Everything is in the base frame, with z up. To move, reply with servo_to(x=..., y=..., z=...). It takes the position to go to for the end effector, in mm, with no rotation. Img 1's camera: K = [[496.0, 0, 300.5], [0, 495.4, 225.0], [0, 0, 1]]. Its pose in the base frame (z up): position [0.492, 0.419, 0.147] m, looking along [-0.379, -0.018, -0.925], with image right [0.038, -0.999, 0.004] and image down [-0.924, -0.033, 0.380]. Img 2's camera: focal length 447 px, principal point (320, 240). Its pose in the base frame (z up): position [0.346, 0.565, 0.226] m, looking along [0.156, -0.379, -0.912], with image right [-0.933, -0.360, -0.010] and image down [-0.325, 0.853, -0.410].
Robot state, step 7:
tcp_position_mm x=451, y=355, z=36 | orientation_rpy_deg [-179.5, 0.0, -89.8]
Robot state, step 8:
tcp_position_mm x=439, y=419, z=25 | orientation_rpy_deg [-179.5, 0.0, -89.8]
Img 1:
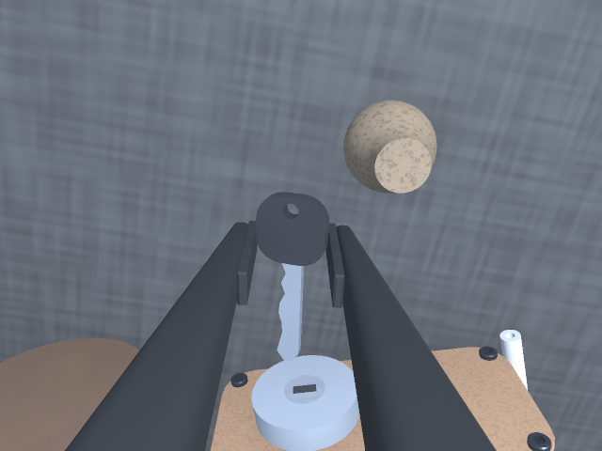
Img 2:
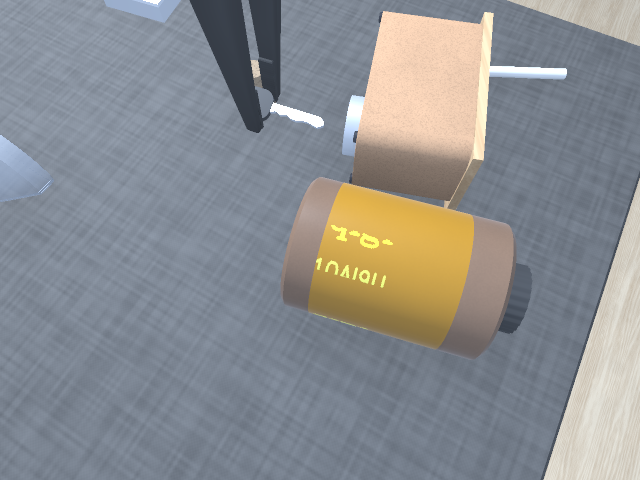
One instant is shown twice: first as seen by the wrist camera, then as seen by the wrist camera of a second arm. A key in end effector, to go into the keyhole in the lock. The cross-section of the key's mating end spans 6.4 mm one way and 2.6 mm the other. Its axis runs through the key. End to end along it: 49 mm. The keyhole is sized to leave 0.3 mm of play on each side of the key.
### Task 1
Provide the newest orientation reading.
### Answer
[-179.5, 0.0, -89.8]

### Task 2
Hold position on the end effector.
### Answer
servo_to(x=439, y=419, z=25)

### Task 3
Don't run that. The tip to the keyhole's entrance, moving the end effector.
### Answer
servo_to(x=427, y=414, z=24)
